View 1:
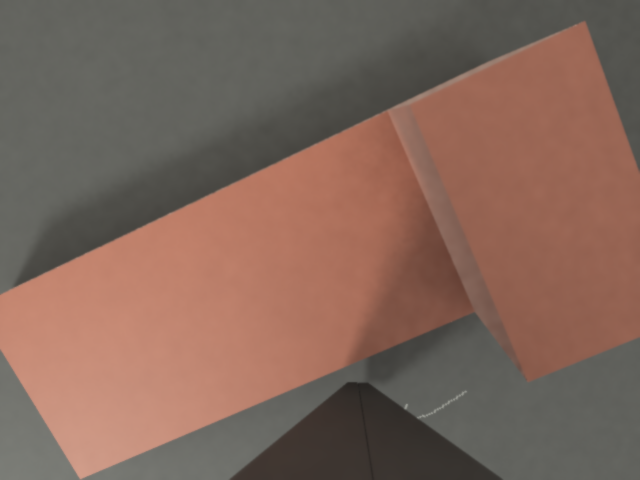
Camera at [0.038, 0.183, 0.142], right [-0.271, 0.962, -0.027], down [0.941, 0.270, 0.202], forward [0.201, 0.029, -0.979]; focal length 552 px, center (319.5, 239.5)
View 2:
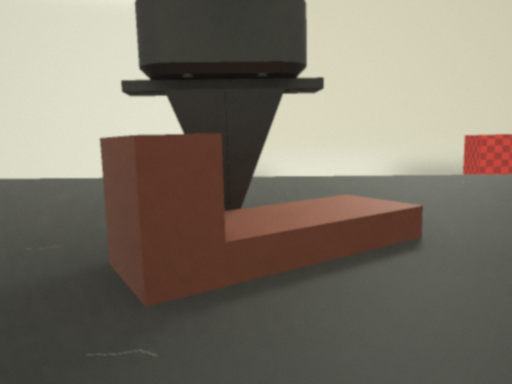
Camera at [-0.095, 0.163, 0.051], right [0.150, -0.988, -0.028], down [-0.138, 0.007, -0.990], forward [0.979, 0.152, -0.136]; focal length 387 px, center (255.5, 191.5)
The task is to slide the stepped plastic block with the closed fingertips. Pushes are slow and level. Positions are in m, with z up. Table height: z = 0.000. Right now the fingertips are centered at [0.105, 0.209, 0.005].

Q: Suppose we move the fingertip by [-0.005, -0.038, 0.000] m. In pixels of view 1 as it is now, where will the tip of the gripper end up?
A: [225, 345]

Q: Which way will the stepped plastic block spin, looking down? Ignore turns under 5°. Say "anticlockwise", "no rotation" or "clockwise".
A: clockwise
